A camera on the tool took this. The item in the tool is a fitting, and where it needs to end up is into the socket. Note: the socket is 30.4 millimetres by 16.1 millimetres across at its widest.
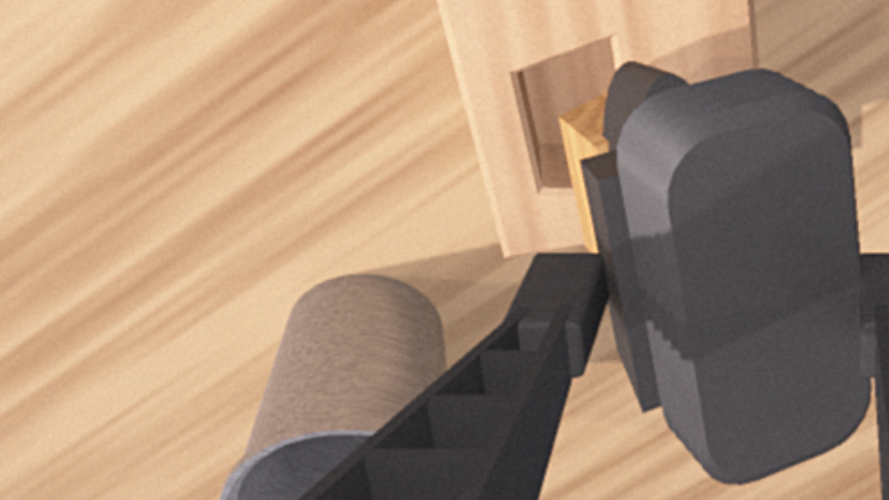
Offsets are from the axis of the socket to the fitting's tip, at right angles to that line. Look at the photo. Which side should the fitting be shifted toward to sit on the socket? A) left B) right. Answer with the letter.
A

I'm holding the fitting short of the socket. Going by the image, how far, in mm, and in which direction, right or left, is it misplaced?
5.1 mm, right

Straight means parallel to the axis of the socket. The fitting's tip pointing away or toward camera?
away

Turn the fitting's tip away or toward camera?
toward

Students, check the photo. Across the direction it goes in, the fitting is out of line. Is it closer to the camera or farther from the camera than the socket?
Farther

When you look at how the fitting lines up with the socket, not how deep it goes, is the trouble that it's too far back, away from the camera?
Yes

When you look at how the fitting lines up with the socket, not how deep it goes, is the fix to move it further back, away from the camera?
No

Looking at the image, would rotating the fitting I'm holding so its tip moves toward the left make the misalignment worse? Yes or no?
Yes
